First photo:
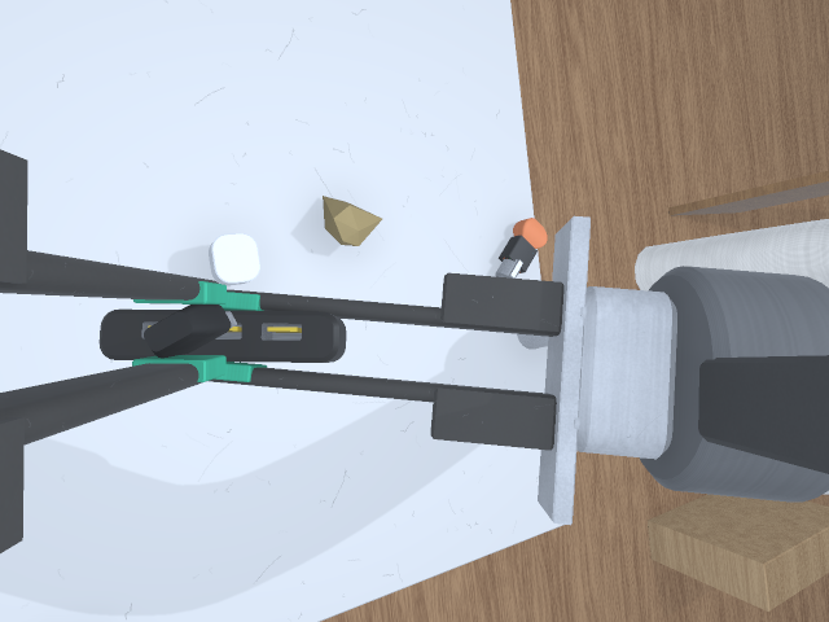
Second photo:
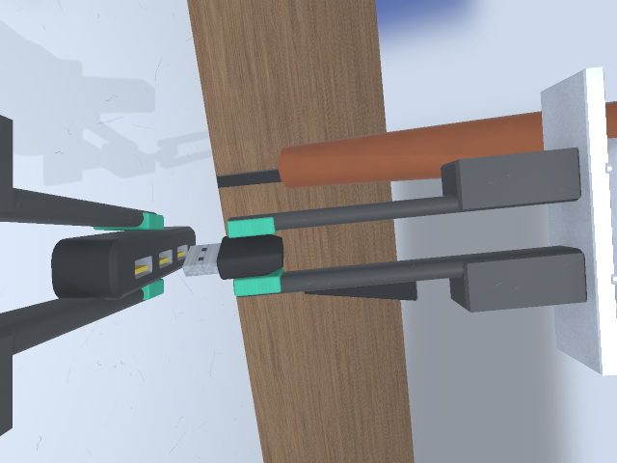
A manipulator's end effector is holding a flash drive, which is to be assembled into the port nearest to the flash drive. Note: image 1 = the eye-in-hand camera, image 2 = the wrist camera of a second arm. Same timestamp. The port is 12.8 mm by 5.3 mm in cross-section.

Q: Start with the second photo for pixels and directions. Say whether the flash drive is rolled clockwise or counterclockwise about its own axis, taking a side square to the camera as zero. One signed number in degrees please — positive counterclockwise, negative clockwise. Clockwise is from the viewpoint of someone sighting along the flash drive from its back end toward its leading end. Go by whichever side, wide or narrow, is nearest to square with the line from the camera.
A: 36
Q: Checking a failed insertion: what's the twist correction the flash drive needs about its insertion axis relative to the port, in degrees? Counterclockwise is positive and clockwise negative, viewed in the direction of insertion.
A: -30°
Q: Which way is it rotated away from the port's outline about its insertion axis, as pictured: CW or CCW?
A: CCW
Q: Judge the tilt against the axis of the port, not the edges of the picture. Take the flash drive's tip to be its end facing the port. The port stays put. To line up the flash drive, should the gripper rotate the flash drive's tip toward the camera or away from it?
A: Rotate the tip 3° toward the camera.
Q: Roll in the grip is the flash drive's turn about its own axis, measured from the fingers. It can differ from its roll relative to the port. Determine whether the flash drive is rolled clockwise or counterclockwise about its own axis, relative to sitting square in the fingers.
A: Counterclockwise
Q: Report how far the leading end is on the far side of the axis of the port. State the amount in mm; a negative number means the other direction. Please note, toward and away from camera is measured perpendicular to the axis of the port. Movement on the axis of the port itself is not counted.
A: -2
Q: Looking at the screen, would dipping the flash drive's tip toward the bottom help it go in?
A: No
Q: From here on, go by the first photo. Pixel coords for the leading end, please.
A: x=216, y=327
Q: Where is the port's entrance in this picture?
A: x=221, y=331
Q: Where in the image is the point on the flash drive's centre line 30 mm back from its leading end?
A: x=173, y=331
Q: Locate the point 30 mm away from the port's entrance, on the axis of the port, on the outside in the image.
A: x=177, y=324
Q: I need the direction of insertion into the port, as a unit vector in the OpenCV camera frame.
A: [0.02, 0.09, 1.00]
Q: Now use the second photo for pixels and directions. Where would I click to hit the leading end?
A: x=187, y=260
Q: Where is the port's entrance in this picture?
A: x=166, y=258
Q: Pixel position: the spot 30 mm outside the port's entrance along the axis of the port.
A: x=252, y=257
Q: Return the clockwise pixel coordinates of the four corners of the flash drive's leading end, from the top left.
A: x=190, y=245, x=193, y=255, x=185, y=277, x=181, y=266
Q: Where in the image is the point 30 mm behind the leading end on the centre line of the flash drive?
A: x=274, y=252
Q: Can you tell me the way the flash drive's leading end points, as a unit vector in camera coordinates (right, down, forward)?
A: [-0.99, 0.10, 0.03]
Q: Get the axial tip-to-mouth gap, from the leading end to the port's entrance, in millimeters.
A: 8 mm
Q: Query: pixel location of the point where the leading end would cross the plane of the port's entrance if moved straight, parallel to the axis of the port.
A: x=164, y=261
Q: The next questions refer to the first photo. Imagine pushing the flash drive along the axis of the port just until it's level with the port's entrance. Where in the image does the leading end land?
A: x=226, y=329
